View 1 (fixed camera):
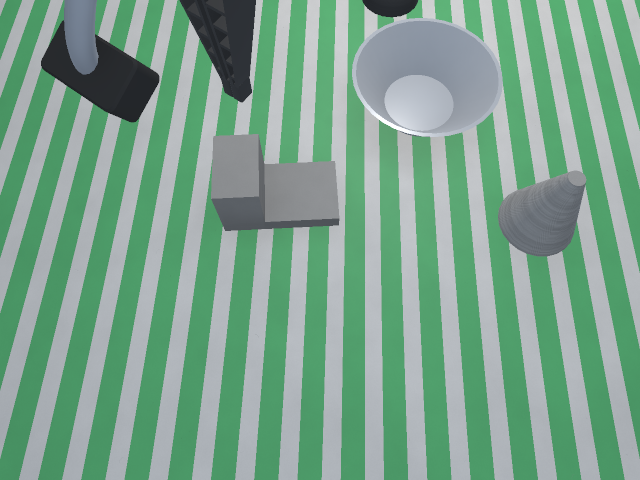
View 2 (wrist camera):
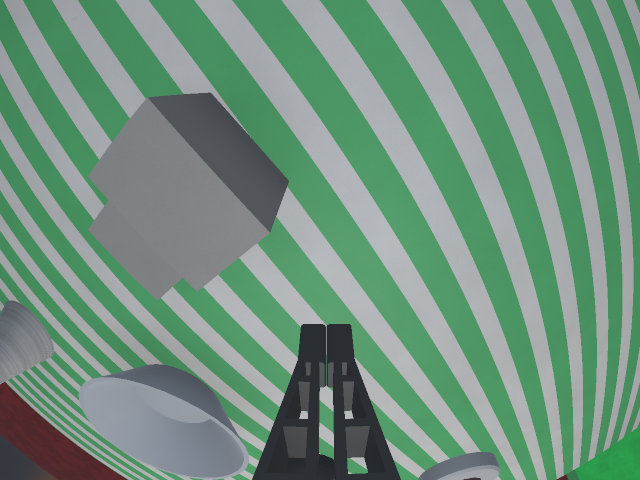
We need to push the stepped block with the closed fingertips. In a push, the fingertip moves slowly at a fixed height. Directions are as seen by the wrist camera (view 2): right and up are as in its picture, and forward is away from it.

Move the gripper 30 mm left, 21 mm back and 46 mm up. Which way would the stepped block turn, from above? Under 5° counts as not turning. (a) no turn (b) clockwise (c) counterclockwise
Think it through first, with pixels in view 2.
The push goes from (326, 337) to (234, 217).
In view 2, it goes mostly up.
The center of mass is at (185, 194). Projected to the push's height, it's at (157, 218).
The push's line passes right of the center of mass.
Pushing up, right of the center of mass, turns it counterclockwise.
Answer: c
